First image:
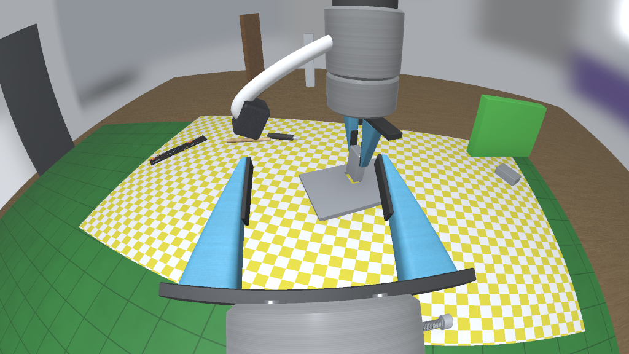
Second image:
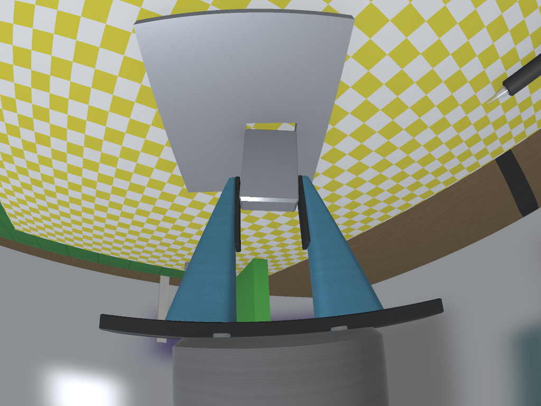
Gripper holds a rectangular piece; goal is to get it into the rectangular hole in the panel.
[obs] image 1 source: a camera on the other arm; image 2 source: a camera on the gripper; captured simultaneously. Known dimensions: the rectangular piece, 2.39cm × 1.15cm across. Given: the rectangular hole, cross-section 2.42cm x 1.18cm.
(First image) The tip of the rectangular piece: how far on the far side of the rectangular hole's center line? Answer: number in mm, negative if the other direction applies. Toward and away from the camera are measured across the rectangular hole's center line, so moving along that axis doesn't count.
0

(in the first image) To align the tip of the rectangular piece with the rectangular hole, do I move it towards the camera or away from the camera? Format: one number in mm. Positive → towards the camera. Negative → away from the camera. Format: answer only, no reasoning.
0

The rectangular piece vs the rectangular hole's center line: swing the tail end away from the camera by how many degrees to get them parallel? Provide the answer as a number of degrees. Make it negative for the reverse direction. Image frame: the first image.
1

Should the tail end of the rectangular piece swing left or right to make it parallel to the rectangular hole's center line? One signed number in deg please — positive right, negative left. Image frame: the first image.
-6

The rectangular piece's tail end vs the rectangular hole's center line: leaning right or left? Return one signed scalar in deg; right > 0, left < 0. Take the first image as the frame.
6
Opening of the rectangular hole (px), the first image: (352, 176)
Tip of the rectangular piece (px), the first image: (353, 175)
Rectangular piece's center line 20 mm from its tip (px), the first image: (356, 162)
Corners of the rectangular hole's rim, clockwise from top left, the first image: (344, 172), (352, 170), (361, 181), (352, 183)
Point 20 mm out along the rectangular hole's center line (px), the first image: (353, 163)
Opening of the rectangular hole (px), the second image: (271, 131)
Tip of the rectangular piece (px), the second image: (270, 135)
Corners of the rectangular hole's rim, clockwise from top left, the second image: (245, 123), (297, 123), (294, 139), (246, 140)
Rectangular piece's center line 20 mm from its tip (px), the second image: (269, 170)
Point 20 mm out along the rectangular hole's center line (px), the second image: (273, 164)
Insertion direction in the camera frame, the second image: [-0.05, -0.86, 0.51]
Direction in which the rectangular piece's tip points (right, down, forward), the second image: [0.03, -0.90, 0.44]
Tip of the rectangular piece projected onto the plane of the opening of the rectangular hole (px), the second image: (270, 133)
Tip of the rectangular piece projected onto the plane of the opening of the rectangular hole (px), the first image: (353, 176)
